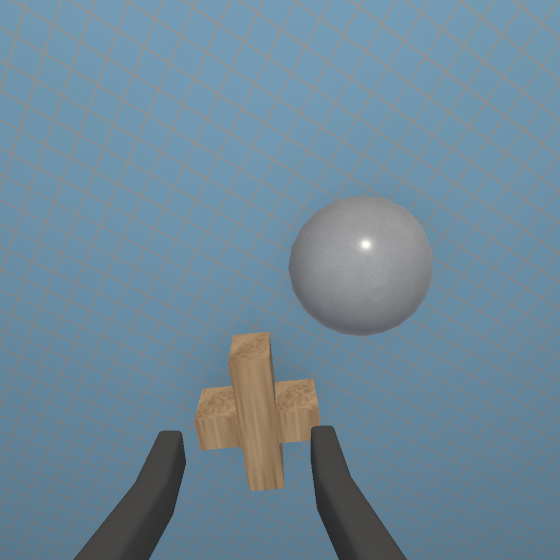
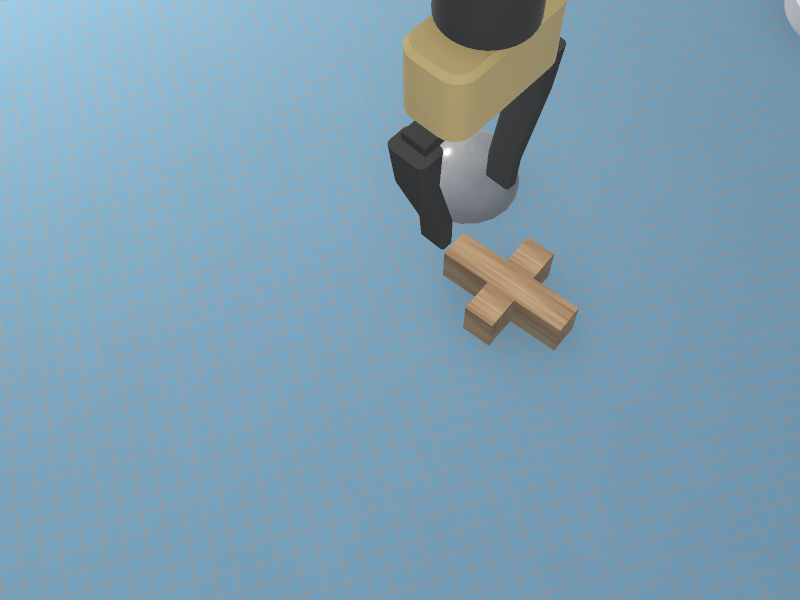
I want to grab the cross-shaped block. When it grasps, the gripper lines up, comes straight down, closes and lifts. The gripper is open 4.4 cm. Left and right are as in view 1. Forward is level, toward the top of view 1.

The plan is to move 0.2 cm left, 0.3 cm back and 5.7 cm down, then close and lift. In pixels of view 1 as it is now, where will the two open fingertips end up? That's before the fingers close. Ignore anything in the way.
(204, 361) and (294, 359)

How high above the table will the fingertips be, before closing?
0.9 cm

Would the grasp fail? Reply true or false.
false

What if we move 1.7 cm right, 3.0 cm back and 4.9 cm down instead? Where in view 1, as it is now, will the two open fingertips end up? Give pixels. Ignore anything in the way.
(244, 416) and (332, 414)
